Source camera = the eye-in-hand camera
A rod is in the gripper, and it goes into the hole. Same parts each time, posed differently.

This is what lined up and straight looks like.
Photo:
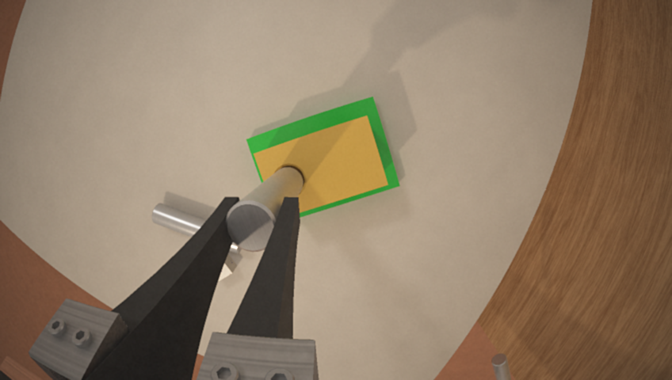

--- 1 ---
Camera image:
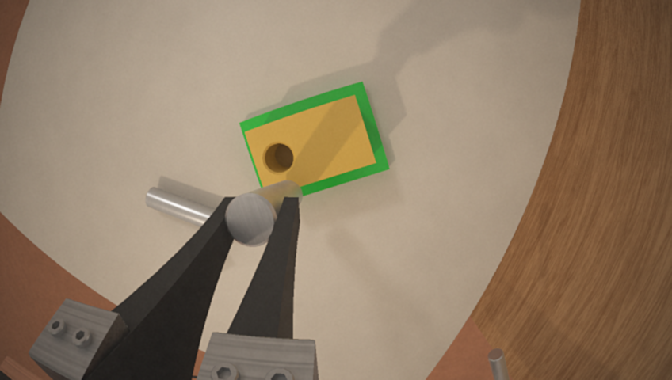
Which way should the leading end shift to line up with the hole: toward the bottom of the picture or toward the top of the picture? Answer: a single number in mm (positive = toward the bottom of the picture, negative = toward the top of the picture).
-23
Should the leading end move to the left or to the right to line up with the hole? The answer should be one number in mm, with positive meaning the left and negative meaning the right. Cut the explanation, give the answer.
7

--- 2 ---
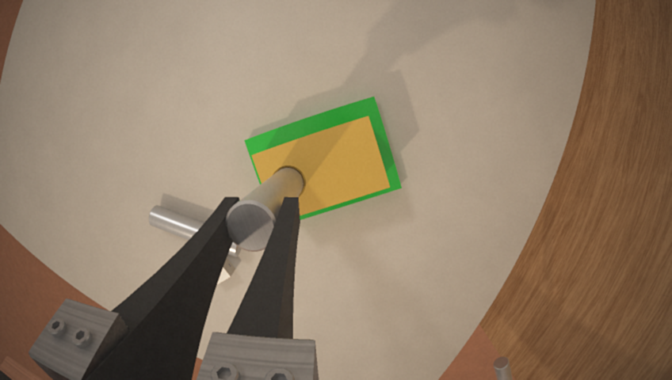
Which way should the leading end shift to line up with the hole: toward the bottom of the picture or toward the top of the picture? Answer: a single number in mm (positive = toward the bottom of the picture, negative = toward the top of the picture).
0
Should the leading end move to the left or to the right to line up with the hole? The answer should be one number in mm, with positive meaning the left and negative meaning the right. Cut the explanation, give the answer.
0

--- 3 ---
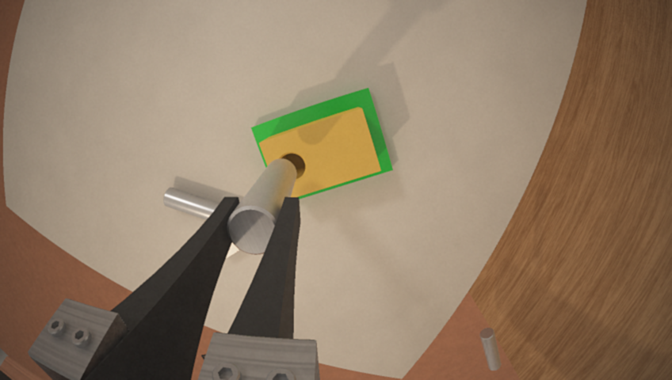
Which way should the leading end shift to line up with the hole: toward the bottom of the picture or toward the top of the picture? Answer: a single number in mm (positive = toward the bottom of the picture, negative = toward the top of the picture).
2
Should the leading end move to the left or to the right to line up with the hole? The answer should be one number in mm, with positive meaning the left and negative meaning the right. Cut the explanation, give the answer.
-2

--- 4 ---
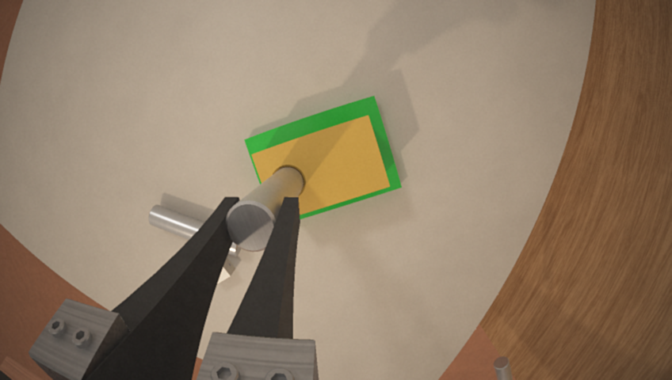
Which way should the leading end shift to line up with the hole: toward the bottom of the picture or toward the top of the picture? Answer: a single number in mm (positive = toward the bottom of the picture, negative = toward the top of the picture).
0
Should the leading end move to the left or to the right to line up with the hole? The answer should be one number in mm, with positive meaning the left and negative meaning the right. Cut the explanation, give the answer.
0

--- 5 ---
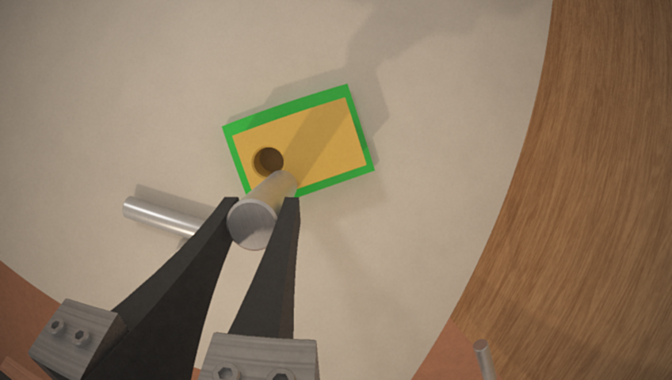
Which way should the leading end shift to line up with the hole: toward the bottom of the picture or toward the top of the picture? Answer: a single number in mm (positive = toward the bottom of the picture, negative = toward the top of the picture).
-14
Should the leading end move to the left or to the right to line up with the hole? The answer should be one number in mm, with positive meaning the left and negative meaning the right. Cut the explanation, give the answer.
9
